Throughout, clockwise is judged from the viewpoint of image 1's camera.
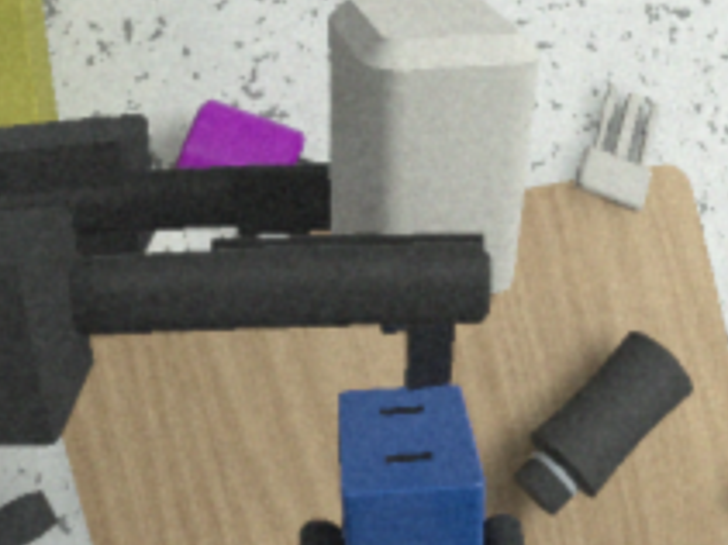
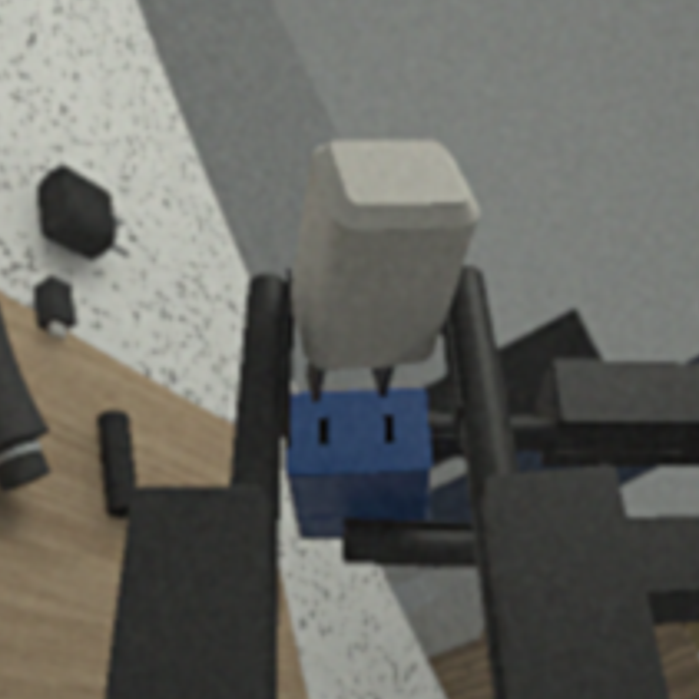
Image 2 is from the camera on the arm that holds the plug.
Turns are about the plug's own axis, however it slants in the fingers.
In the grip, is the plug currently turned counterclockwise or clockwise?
counterclockwise
